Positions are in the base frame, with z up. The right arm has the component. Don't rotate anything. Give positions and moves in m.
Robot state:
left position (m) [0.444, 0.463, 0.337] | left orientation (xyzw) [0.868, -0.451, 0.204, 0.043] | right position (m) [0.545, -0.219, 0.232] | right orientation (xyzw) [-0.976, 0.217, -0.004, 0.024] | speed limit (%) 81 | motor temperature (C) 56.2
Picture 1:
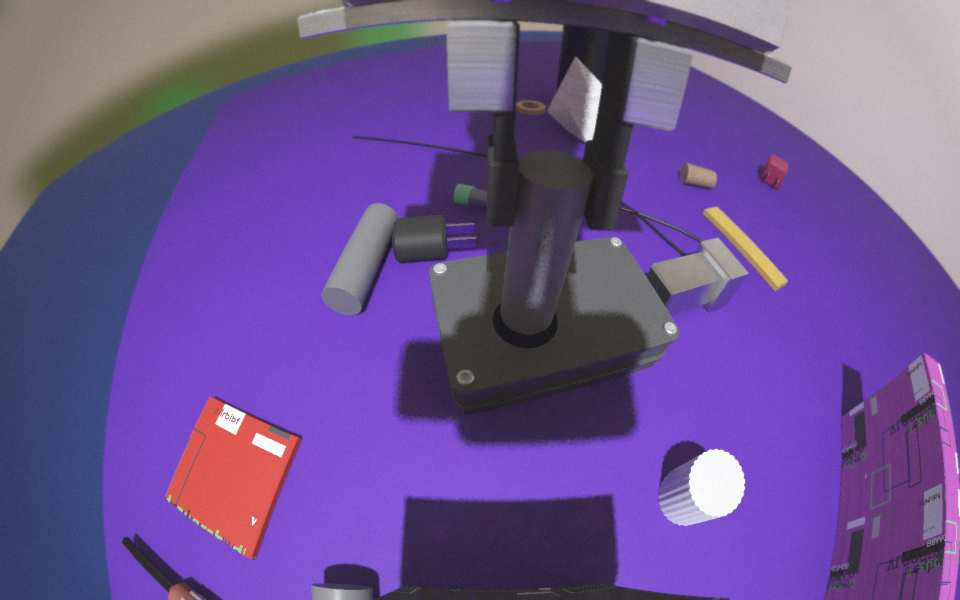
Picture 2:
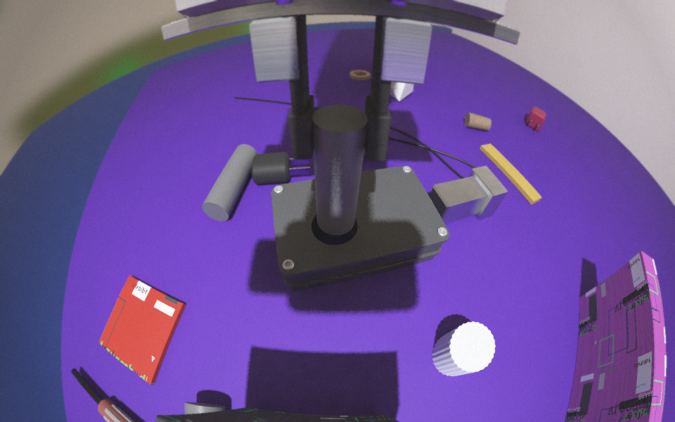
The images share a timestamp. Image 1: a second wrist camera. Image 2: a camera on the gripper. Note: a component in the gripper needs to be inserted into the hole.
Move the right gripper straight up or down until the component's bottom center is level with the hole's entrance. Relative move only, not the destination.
[0.000, 0.000, 0.000]
